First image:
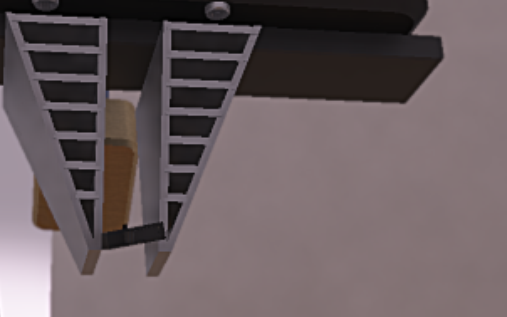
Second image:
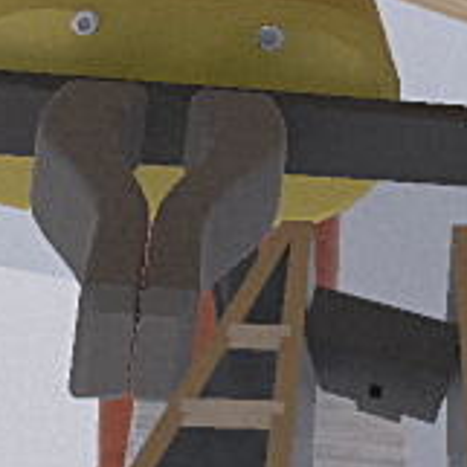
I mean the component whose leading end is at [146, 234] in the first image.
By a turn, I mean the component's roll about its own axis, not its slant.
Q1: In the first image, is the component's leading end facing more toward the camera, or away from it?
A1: Toward
